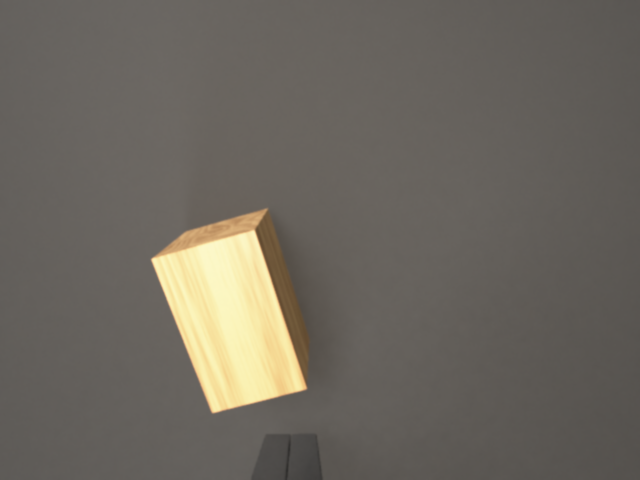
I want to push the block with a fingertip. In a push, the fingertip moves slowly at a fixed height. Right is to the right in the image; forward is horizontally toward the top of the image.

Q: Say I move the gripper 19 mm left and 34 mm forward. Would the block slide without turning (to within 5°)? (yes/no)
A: no
